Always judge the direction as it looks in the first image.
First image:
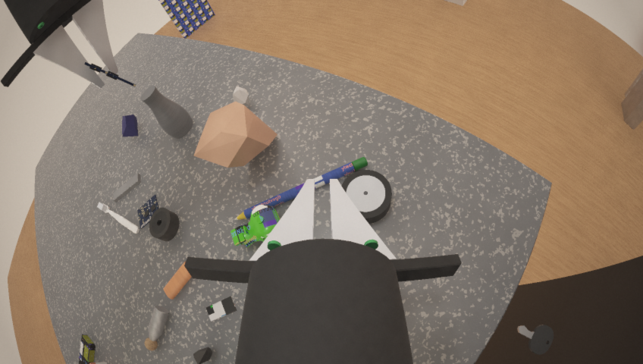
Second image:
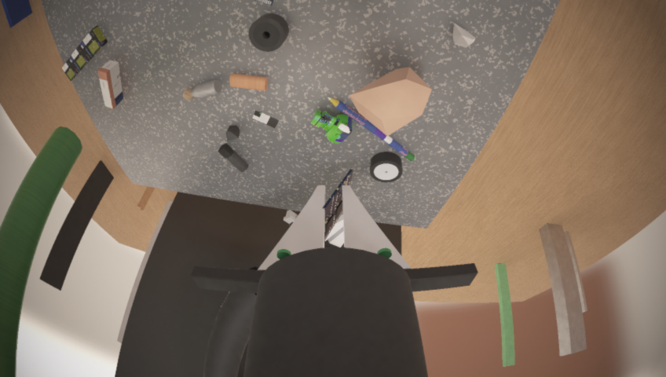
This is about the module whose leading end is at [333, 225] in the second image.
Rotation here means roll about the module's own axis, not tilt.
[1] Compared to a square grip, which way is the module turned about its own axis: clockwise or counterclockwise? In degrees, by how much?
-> Counterclockwise, 24°
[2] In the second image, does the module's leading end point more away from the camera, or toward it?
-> Away
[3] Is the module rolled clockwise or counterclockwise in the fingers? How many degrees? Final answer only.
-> Counterclockwise, 24°
